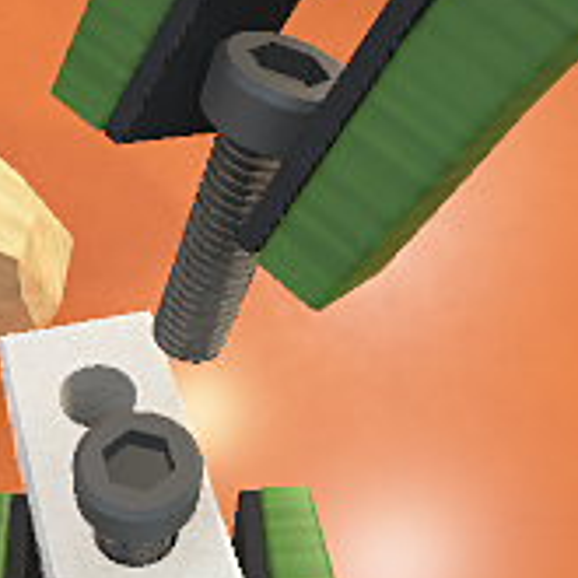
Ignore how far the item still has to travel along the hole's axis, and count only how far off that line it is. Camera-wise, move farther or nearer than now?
Farther
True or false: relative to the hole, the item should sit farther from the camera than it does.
True
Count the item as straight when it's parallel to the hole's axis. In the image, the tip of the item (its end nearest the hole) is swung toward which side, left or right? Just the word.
left
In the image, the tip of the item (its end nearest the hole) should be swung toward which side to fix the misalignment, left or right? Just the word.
right
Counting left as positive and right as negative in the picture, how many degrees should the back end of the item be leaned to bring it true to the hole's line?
11.2°
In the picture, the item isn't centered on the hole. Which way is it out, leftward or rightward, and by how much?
Rightward, 10 mm
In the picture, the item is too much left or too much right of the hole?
Too much right
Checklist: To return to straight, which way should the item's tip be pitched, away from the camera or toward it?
The tip should be pitched 3.5° away from the camera.
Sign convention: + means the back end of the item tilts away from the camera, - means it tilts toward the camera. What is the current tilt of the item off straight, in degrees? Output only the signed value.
+3.5
